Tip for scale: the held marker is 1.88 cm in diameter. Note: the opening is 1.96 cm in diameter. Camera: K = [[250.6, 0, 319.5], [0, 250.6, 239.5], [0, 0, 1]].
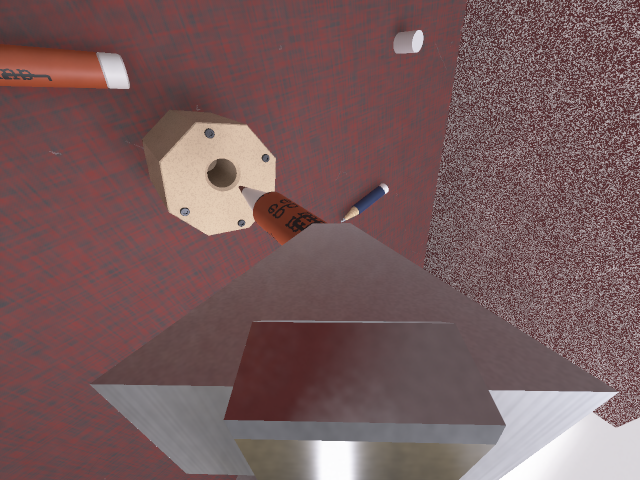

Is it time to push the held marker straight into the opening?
Yes. It's lined up and straight, so push it straight in.
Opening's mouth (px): (223, 174)
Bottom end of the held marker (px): (240, 187)
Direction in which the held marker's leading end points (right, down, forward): [-0.61, -0.44, 0.66]
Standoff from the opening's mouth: 27.8 mm
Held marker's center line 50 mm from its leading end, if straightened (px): (283, 220)
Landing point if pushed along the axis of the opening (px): (223, 174)
